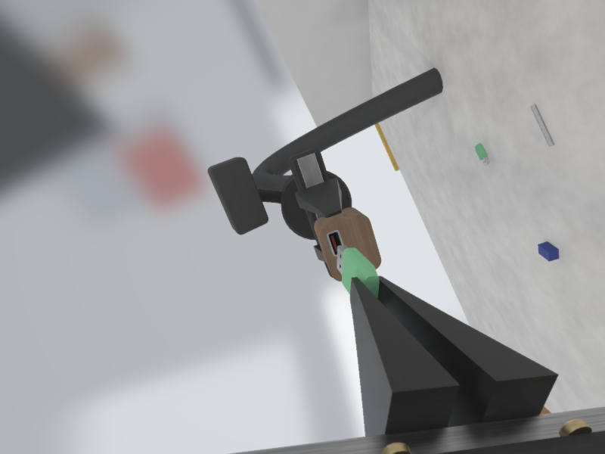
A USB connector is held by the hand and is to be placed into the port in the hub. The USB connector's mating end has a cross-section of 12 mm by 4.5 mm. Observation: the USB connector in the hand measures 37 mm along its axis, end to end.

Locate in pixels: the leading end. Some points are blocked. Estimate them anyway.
[341, 256]
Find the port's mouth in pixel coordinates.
[336, 243]
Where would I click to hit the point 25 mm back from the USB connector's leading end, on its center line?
[359, 279]
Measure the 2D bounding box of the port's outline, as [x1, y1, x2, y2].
[328, 231, 344, 255]
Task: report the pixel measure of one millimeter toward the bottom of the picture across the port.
1.7
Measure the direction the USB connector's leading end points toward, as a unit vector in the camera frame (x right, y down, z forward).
[-0.17, -0.27, 0.95]
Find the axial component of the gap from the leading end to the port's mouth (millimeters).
16 mm
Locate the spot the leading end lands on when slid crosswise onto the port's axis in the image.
[342, 253]
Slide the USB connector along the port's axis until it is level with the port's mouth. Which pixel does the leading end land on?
[335, 246]
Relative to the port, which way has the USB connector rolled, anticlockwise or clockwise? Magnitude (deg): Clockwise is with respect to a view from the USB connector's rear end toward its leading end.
clockwise, 19 deg
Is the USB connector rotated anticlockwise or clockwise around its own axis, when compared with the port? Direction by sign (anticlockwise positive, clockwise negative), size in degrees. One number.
-19
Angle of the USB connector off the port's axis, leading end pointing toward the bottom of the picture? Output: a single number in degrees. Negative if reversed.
-2
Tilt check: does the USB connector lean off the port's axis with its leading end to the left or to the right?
left
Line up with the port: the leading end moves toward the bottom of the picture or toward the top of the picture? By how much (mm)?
up, 2 mm
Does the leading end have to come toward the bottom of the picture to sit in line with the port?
no
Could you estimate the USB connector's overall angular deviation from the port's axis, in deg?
6 deg
